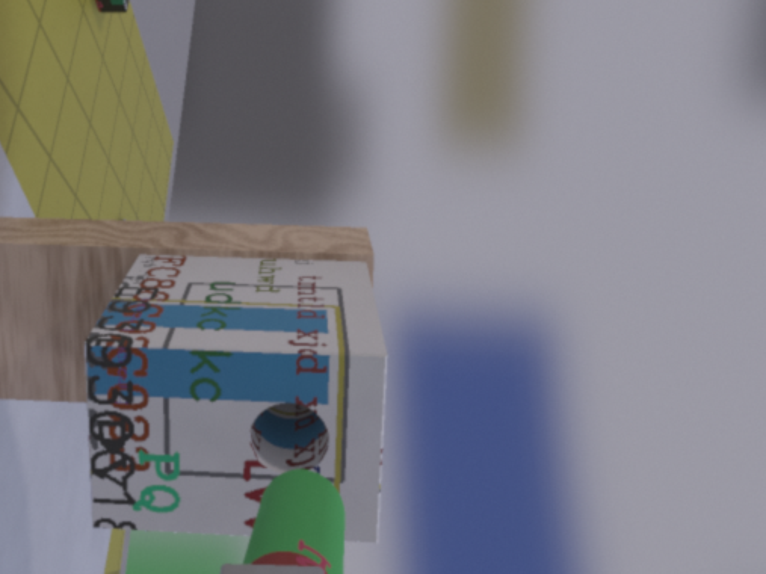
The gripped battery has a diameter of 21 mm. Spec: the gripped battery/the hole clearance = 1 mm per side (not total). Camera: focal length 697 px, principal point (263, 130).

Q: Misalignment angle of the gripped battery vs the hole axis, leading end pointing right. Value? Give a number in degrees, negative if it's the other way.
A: 4.4

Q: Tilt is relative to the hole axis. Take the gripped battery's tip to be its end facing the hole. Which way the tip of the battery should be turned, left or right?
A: It should be turned to the left.

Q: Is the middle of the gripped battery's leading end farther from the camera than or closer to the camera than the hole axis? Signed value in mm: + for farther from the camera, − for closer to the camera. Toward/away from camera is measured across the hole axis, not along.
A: -0.3

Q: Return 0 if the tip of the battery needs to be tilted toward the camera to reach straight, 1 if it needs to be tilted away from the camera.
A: 0
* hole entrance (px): (289, 438)
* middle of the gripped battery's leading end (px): (302, 512)
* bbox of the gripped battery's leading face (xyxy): [260, 468, 344, 556]
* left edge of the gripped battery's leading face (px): (260, 508)
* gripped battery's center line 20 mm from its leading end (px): (295, 555)
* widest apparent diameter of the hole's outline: 80 px
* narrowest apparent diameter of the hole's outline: 71 px
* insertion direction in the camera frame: [0.06, -0.19, 0.98]
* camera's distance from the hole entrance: 21.9 cm
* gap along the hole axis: 29.0 mm
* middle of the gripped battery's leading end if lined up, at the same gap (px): (286, 512)
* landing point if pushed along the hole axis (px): (302, 438)
